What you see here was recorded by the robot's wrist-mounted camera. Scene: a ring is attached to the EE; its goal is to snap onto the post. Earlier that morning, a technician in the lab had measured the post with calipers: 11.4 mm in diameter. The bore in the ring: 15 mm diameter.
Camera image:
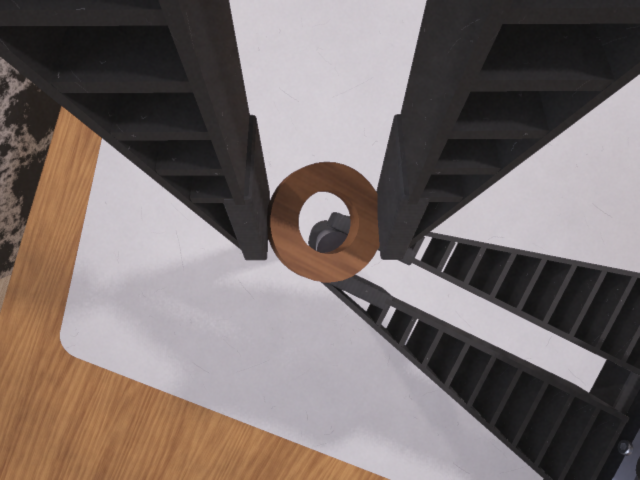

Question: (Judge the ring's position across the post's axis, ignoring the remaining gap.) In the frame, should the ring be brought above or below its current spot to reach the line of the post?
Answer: Below
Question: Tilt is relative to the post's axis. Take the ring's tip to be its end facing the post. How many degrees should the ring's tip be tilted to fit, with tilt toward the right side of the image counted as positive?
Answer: 18°
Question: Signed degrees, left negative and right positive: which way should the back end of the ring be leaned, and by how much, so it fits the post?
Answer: -18°
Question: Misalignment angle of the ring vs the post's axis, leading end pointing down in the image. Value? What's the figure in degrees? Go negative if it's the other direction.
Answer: 1
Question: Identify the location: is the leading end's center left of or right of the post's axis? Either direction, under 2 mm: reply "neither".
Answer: left
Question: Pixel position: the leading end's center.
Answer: [322, 222]
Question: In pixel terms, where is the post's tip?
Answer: [336, 251]
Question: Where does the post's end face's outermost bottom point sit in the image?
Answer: [336, 270]
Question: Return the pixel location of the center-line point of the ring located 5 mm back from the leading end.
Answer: [329, 222]
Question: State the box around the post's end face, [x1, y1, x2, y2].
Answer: [316, 231, 355, 270]
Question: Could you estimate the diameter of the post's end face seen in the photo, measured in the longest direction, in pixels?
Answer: 39 px
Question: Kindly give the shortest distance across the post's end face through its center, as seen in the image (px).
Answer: 38 px
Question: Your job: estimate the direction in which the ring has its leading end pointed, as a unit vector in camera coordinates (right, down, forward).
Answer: [-0.31, -0.03, 0.95]
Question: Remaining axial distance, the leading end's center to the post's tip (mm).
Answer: Can't tell exactly from nearly end-on: probably 20 to 34 mm. A look from the side would settle it.
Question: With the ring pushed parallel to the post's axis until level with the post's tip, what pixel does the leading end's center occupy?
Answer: [321, 222]
